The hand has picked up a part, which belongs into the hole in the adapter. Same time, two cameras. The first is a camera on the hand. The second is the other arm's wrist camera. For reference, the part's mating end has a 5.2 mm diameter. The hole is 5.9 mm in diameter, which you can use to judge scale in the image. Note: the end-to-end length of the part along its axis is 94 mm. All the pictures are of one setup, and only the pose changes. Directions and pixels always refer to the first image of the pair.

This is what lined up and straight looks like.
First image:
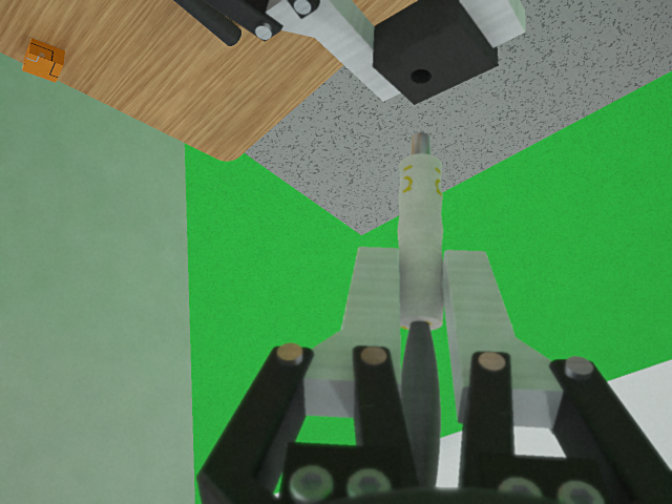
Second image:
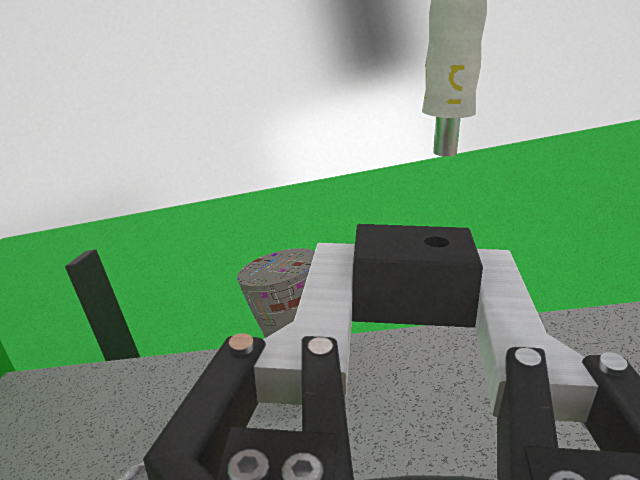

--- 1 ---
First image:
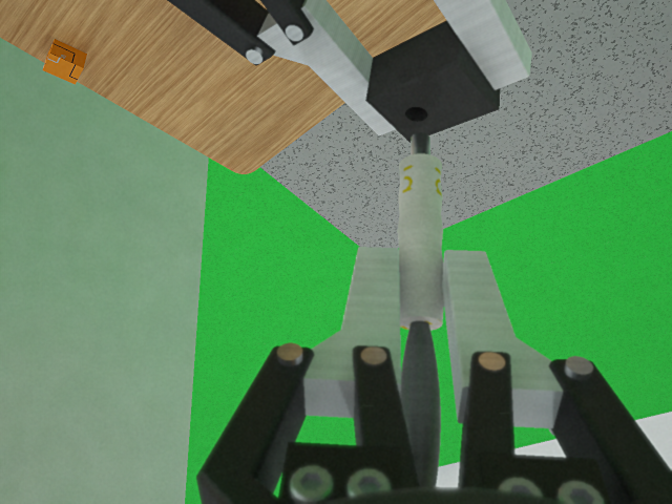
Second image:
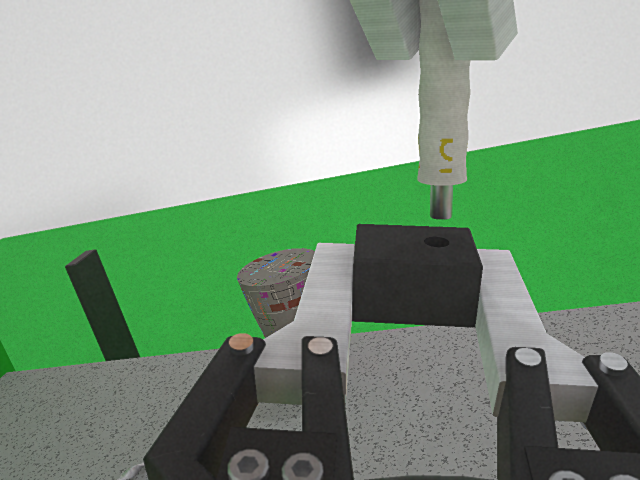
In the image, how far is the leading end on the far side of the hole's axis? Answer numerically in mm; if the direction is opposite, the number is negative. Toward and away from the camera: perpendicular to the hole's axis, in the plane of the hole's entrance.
3.8
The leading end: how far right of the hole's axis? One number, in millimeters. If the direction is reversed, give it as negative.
1.8
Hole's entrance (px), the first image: [416, 114]
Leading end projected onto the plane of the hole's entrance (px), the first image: [422, 124]
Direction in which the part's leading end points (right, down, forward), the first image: [0.06, -0.90, 0.43]
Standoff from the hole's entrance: 4.7 mm
